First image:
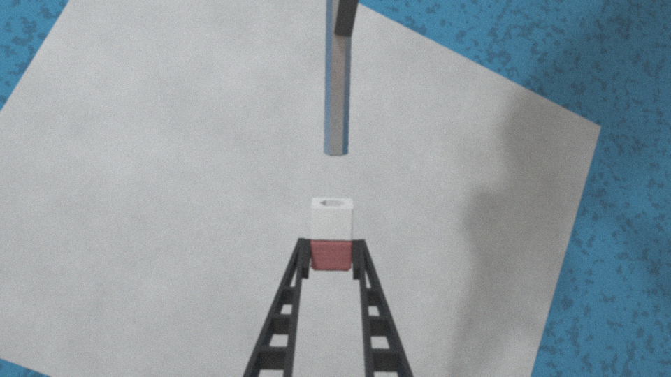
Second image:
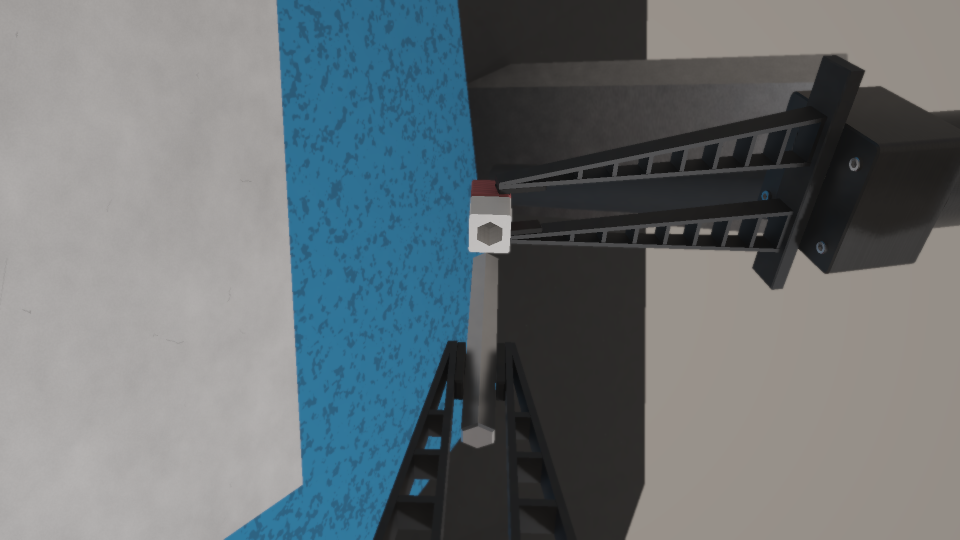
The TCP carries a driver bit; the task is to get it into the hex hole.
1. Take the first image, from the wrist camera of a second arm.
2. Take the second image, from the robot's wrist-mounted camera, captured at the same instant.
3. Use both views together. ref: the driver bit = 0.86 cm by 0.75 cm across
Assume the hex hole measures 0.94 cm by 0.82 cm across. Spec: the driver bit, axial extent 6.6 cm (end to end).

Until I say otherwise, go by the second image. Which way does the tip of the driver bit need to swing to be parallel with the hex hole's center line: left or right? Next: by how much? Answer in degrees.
0 deg

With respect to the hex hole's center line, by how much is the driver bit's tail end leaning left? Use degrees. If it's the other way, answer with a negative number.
0

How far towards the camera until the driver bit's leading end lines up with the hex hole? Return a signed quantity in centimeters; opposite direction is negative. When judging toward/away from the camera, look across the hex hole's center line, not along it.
-0.09

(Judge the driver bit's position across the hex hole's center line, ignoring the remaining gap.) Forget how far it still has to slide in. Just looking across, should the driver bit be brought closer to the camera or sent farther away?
farther away

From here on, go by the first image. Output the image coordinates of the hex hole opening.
(332, 203)

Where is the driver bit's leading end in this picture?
(335, 154)

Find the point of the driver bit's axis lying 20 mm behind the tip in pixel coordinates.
(337, 96)

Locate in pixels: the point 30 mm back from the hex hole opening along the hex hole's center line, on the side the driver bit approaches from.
(334, 118)

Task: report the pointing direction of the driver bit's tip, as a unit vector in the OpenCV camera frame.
[-0.02, 0.97, 0.24]

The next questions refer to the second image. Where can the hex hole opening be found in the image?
(489, 234)

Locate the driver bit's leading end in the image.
(485, 263)

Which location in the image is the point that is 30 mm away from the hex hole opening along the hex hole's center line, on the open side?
(488, 291)

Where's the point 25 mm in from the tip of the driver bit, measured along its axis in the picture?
(483, 317)

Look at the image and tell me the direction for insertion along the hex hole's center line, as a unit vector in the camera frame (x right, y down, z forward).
[0.03, -0.60, 0.80]

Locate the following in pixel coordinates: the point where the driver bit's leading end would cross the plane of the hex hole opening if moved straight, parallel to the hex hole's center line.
(486, 231)

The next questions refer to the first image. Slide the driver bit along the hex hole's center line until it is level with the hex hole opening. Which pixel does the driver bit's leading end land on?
(334, 202)

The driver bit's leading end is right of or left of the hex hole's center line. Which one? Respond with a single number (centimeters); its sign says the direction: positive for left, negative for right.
-0.09

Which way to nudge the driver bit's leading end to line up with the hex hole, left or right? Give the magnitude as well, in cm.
0.09 cm left
